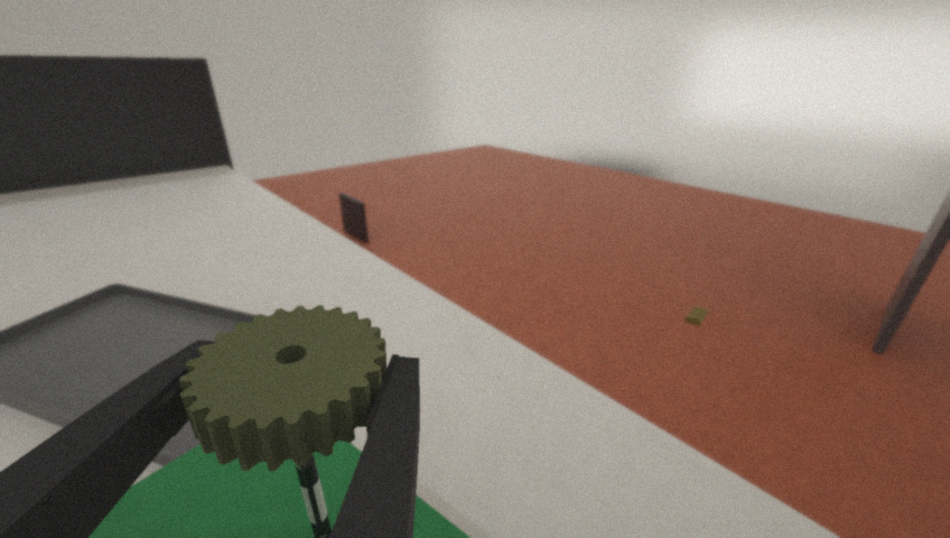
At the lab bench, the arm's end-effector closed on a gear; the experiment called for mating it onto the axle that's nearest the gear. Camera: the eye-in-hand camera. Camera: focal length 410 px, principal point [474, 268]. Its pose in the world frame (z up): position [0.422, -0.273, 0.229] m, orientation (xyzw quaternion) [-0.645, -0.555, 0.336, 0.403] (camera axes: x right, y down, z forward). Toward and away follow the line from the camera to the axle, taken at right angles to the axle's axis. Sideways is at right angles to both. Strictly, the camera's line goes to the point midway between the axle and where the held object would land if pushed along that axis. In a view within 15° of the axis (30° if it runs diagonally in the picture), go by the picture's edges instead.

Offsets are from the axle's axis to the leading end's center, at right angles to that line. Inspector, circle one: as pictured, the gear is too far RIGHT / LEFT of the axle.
Right
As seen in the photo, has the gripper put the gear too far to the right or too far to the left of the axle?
It has put it too far to the right.
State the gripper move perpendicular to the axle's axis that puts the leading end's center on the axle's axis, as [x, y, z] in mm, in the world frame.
[0.2, -2.8, 0.0]
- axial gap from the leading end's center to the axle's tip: 28 mm
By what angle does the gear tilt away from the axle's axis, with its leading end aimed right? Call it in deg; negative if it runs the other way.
-2
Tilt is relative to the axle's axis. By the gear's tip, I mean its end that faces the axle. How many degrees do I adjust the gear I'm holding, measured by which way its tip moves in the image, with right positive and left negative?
2°
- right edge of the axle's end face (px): [314, 457]
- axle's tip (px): [304, 461]
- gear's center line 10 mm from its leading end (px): [293, 366]
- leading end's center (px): [298, 393]
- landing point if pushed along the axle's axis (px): [313, 459]
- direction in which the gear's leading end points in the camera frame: [-0.05, 0.89, 0.45]
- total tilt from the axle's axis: 2°
